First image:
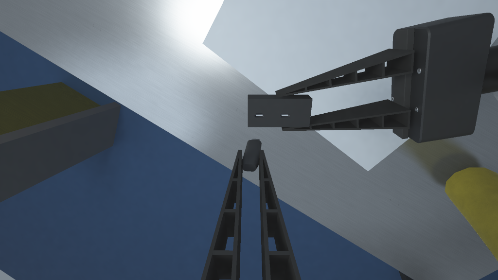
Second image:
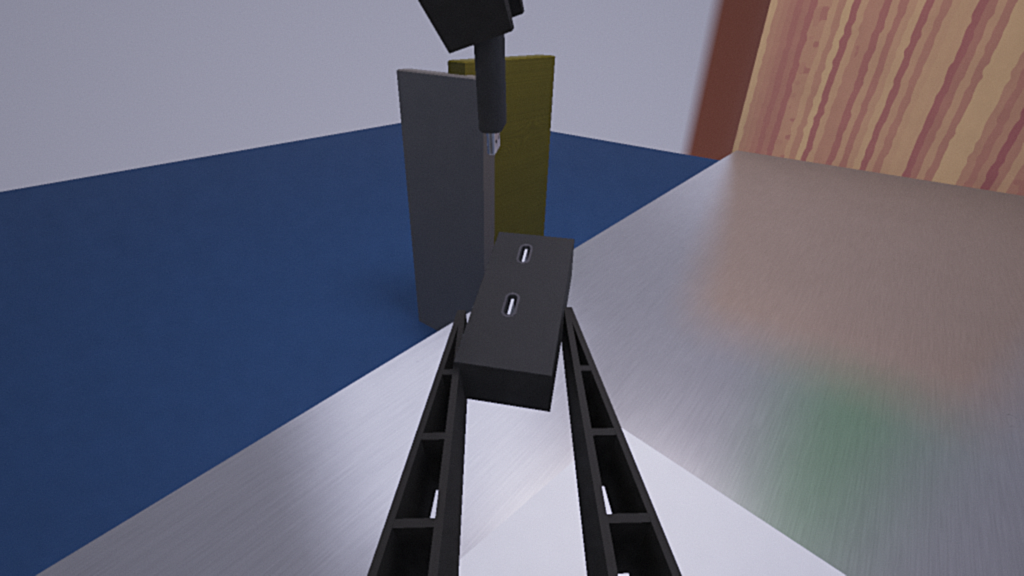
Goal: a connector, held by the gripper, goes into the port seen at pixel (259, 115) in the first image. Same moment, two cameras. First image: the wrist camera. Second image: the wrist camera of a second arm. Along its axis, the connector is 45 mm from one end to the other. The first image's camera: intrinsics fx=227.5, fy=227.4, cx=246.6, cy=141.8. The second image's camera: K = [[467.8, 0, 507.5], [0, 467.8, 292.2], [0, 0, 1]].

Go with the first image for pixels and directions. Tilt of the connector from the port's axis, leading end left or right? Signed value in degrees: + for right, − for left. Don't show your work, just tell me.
6
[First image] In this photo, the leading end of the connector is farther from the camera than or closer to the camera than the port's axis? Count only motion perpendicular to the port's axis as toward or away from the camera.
farther
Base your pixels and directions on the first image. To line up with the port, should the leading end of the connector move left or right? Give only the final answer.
right
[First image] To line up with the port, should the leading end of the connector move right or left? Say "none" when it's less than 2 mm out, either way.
right
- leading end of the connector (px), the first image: [255, 140]
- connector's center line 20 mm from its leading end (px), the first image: [252, 150]
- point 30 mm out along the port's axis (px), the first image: [260, 126]
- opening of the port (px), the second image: [524, 253]
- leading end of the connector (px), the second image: [493, 149]
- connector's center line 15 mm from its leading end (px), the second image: [491, 98]
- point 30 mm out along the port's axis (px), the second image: [523, 178]
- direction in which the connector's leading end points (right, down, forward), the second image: [0.02, 0.77, 0.63]
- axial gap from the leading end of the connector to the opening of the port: 36 mm
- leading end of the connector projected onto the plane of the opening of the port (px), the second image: [500, 243]
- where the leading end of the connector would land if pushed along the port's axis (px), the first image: [254, 125]
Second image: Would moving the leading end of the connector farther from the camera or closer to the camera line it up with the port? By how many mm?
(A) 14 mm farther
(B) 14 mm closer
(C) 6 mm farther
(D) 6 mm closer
D
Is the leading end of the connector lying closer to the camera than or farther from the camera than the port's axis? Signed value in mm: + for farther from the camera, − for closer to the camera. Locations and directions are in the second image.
6
